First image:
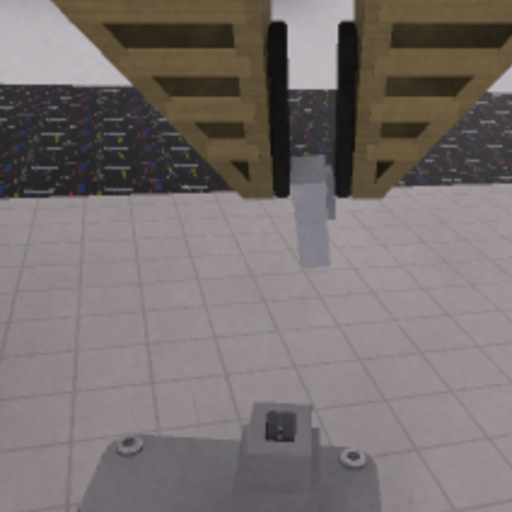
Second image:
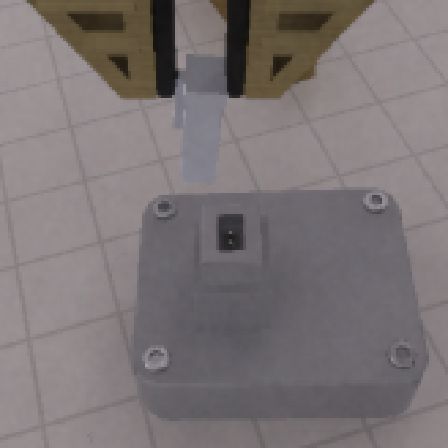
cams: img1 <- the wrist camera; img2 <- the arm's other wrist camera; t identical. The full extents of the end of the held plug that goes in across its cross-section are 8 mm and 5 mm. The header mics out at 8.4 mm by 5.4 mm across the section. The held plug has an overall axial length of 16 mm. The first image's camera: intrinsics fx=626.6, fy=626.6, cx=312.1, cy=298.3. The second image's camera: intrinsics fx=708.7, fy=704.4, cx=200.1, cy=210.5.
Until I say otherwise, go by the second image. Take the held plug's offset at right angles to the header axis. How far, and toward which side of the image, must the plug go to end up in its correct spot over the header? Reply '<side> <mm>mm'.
right 4.7mm

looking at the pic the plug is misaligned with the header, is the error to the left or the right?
to the left

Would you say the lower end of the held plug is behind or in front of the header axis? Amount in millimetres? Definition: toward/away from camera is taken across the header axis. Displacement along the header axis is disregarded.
In front, 8.6 mm

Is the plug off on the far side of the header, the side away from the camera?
No

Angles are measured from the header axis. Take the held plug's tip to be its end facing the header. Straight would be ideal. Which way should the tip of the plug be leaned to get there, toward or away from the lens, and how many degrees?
Away from the lens, 10°

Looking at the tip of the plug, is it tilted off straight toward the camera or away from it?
Toward
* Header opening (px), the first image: (280, 426)
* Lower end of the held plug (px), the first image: (315, 255)
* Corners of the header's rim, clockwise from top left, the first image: (267, 410), (296, 412), (294, 442), (264, 440)
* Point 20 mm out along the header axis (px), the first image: (286, 331)
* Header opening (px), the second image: (230, 232)
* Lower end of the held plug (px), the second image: (197, 166)
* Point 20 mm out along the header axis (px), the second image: (226, 164)
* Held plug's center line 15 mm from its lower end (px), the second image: (205, 81)
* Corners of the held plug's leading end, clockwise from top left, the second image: (181, 148), (213, 150), (214, 184), (180, 182)
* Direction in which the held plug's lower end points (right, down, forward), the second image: [-0.08, 0.73, 0.68]
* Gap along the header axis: 30.1 mm
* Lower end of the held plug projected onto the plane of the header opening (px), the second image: (208, 272)
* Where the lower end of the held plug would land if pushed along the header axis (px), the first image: (304, 397)
